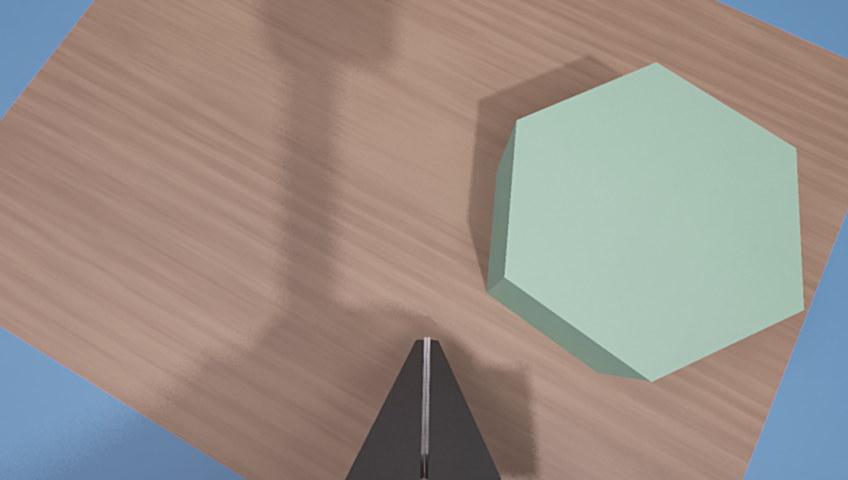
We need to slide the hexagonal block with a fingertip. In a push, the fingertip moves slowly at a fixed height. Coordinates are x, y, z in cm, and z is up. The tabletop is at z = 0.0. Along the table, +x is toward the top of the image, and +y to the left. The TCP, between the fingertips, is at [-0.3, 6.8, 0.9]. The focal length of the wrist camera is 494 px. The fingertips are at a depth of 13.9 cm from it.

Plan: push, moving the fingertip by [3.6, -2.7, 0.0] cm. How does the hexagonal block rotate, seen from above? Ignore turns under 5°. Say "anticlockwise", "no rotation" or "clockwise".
clockwise

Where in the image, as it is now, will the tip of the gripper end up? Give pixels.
[517, 225]

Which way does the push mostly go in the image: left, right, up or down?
up

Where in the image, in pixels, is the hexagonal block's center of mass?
[624, 228]

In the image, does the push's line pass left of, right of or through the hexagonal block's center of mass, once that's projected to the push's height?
Left of it
